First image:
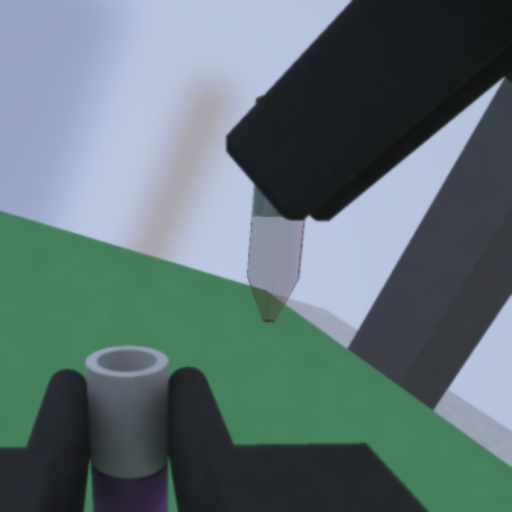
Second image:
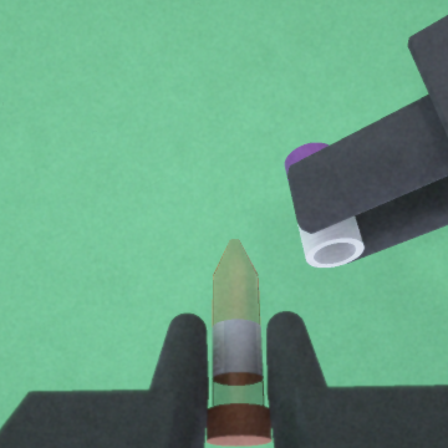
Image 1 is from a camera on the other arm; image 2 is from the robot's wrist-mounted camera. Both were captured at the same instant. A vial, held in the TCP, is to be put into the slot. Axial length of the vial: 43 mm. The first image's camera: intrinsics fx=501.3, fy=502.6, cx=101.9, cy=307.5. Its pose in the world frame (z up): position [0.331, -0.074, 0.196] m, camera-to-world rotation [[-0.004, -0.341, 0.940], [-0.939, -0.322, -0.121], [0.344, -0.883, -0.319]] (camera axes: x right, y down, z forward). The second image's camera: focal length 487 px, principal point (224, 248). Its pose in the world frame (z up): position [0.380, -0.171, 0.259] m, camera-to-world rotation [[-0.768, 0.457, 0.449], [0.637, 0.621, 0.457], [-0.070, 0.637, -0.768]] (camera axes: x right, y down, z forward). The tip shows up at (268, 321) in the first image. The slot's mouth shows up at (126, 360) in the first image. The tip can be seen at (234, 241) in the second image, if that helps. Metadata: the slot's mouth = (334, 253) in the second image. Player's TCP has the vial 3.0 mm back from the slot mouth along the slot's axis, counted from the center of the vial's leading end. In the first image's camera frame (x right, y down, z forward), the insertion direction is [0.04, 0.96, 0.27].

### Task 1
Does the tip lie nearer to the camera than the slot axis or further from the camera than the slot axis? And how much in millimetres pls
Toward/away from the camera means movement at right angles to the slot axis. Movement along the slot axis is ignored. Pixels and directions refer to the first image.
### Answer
17 mm further

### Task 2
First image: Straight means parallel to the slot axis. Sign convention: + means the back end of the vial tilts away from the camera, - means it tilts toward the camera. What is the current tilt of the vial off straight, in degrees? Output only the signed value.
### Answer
+6

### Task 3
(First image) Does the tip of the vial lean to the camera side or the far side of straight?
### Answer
It leans to the camera side, by 6°.

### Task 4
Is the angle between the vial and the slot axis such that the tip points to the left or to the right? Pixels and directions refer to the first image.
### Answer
Left

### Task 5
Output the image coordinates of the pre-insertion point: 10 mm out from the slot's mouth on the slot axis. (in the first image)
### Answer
(125, 308)

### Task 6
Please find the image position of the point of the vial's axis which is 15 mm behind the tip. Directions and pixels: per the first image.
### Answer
(275, 247)

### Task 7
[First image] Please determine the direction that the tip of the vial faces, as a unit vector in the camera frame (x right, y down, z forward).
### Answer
[-0.03, 0.98, 0.18]

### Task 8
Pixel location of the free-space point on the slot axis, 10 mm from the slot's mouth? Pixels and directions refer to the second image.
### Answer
(343, 287)

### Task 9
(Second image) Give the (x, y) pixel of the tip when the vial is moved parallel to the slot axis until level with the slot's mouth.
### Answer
(233, 230)

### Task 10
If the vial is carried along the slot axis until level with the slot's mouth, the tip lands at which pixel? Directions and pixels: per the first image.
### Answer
(267, 335)
